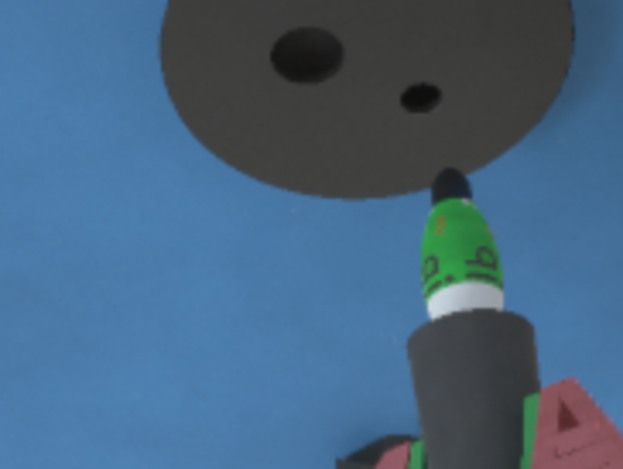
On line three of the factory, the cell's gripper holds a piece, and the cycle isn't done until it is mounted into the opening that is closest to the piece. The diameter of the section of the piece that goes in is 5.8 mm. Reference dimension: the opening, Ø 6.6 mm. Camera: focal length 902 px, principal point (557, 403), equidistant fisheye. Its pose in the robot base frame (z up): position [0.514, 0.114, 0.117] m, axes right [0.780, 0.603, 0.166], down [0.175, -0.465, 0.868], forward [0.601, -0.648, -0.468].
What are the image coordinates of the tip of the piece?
(449, 175)
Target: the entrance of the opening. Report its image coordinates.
(421, 99)
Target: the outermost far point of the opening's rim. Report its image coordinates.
(423, 114)
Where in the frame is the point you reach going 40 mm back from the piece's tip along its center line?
(483, 434)
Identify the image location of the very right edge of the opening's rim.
(442, 96)
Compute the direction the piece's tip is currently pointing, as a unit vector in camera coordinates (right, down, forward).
[-0.16, -0.91, 0.39]
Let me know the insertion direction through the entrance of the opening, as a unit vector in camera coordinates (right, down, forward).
[-0.17, -0.87, 0.47]
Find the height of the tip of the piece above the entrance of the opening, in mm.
19 mm
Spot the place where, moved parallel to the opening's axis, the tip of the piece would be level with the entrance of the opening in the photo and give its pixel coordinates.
(438, 89)
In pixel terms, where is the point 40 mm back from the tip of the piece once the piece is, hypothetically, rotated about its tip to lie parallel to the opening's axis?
(482, 422)
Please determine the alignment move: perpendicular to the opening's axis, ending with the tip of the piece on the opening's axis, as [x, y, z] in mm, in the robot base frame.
[-1.3, -2.9, 0.0]
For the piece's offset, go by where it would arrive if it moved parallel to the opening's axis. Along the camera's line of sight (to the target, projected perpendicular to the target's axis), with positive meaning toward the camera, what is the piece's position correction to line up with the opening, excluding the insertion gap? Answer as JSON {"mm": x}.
{"mm": -2}
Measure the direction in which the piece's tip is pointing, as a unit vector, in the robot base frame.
[-0.05, 0.07, -1.00]
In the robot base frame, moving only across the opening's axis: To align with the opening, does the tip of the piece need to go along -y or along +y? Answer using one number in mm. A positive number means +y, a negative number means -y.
-3
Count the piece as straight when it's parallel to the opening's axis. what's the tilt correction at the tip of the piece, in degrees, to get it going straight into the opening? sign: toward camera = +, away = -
-5°
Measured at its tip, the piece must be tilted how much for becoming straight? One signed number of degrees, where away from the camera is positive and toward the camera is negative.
+5°
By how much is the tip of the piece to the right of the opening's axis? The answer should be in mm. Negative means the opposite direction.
+3
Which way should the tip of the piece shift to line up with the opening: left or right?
Left
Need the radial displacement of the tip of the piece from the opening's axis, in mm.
3 mm
